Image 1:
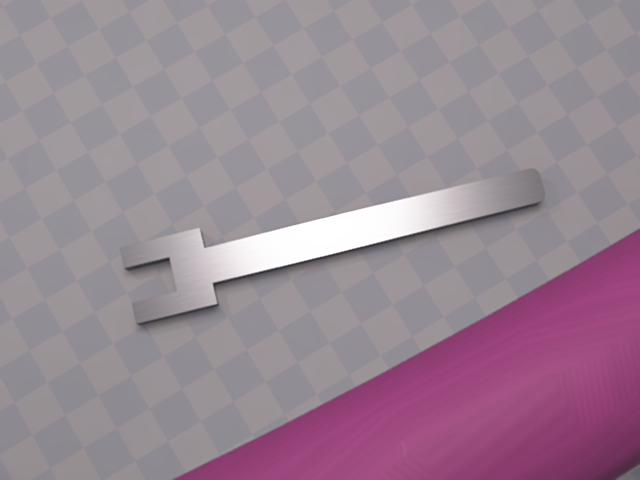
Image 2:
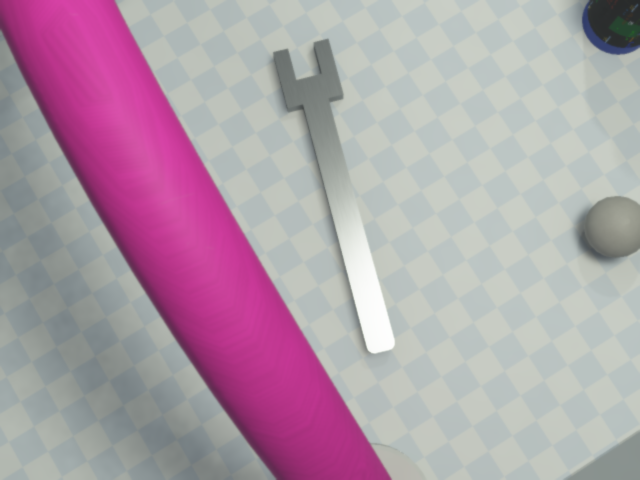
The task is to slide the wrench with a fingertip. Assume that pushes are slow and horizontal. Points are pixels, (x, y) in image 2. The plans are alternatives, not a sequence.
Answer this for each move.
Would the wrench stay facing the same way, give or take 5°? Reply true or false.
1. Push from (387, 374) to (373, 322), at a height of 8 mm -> true
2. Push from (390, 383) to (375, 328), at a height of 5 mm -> true
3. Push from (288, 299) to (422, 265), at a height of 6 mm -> false
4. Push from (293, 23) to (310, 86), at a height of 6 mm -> true
